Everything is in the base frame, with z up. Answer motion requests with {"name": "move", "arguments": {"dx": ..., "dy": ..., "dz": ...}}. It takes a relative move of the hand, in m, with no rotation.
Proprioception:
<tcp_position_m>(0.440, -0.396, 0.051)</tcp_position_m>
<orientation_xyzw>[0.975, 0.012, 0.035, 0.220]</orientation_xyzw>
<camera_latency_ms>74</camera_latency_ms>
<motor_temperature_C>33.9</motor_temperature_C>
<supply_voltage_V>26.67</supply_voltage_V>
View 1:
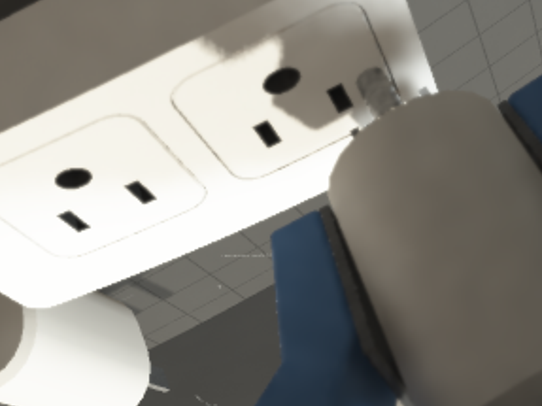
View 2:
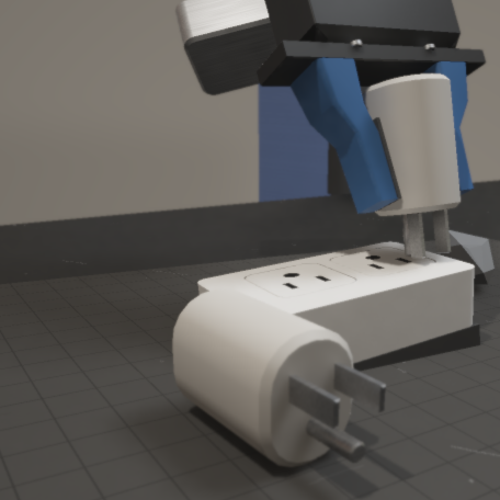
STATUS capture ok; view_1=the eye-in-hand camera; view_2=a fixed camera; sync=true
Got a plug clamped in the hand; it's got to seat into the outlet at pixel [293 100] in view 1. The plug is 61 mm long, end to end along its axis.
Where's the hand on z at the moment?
0.051
